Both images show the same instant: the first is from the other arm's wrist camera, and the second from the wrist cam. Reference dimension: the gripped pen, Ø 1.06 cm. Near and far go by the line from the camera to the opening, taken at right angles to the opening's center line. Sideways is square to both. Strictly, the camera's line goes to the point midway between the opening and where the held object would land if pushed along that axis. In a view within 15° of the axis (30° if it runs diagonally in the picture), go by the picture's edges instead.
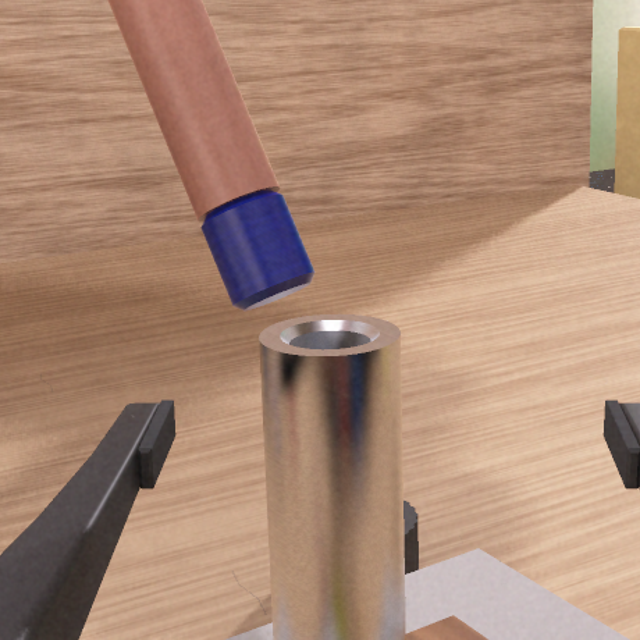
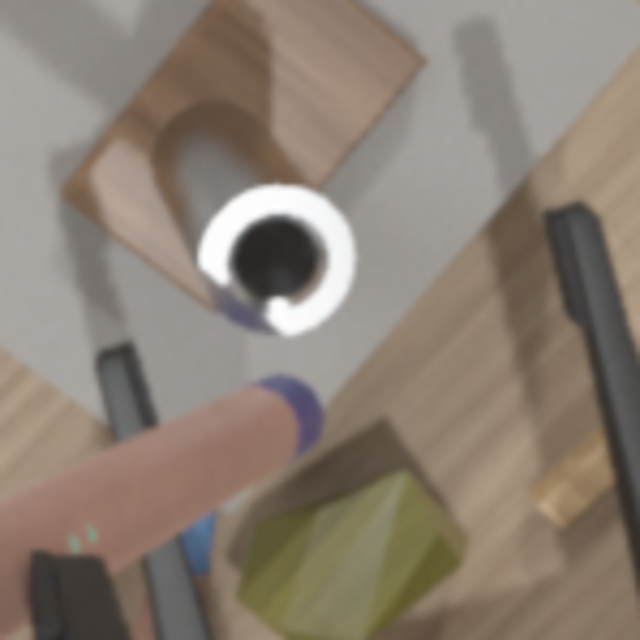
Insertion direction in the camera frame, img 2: [0.00, -0.30, 0.96]
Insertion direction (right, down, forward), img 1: [0.02, 0.97, 0.24]
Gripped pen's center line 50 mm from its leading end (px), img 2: [144, 490]
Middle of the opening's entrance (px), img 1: [329, 334]
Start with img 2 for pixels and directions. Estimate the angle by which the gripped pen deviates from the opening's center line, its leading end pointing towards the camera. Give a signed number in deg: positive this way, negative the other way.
-22
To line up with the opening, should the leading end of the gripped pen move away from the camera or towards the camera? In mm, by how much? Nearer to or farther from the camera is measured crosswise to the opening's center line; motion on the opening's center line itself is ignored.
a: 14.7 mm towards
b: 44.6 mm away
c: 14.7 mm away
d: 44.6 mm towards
a
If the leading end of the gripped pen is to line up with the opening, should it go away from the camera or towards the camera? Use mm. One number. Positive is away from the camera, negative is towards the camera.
-14.7
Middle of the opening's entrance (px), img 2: [277, 262]
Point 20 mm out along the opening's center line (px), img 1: [325, 187]
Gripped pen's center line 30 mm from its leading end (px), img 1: [183, 69]
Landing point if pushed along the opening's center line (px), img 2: [270, 390]
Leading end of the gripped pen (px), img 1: [277, 296]
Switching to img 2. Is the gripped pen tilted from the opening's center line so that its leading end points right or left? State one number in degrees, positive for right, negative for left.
17
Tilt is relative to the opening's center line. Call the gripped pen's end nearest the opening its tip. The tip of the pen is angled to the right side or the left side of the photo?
It is angled to the right side.
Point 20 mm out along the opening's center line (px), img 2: [306, 307]
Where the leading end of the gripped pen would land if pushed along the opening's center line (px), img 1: [280, 374]
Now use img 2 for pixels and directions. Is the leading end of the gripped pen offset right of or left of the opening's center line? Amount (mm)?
Left, 8.6 mm
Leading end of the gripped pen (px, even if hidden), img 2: [284, 416]
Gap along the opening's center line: 9.8 mm
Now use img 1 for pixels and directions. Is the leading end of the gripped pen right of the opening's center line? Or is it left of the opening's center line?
Left
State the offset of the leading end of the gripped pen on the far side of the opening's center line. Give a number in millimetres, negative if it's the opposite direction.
-15.7
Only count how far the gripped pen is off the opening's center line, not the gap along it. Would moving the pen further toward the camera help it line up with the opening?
No
